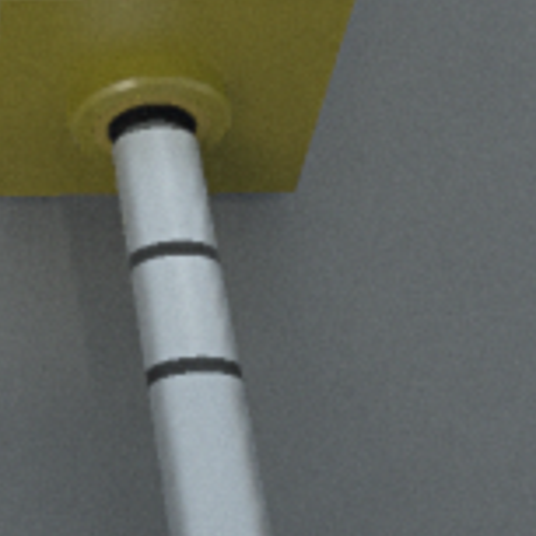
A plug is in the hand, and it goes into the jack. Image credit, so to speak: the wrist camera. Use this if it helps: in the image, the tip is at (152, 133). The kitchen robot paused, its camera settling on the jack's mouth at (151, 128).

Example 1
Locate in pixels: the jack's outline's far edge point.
(156, 152)
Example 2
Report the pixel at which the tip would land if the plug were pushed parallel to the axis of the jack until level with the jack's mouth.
(151, 128)
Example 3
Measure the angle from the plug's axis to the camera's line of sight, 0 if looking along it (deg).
67°
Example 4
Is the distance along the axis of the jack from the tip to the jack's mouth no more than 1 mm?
Yes
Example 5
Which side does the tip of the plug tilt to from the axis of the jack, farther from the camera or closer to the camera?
Closer
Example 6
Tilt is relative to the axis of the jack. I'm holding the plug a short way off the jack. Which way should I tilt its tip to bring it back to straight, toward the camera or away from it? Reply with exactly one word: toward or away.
away
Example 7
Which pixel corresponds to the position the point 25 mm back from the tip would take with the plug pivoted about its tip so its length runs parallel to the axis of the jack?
(226, 497)
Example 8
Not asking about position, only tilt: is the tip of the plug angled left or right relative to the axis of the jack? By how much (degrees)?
Right, 2°
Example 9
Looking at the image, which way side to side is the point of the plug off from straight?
Right
